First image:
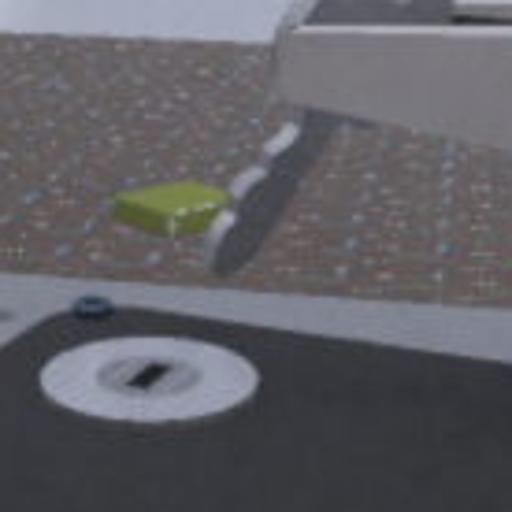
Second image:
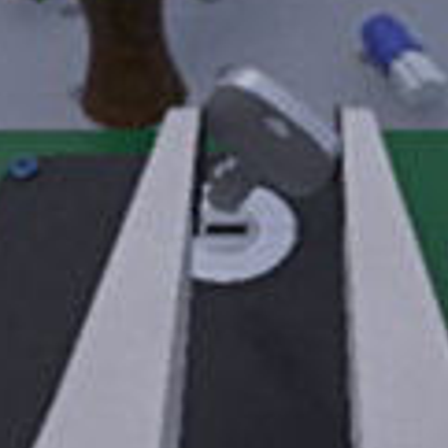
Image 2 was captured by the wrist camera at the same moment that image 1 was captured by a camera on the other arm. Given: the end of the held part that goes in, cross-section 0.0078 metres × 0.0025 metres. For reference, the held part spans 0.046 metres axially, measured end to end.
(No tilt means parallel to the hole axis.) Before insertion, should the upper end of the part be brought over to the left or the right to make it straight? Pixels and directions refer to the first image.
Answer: left
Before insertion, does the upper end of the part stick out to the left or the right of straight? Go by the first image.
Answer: right
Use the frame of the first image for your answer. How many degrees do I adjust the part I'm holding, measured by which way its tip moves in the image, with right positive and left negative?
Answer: 32°
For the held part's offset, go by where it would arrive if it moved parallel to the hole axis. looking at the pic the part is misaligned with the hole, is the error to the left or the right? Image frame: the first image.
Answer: to the right
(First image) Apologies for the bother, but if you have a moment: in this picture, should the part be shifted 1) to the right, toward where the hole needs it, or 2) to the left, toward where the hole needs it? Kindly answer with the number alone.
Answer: 2
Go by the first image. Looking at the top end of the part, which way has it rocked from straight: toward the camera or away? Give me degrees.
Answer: Away from the camera, 7°
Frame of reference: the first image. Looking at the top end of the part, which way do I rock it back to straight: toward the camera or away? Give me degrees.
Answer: Toward the camera, 7°
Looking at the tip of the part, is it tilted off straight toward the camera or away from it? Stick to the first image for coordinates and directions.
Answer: Toward
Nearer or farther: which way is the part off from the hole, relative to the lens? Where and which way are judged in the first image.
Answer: Nearer
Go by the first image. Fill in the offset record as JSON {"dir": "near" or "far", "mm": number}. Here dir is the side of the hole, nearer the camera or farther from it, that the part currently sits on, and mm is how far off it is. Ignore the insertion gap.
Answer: {"dir": "near", "mm": 4.2}
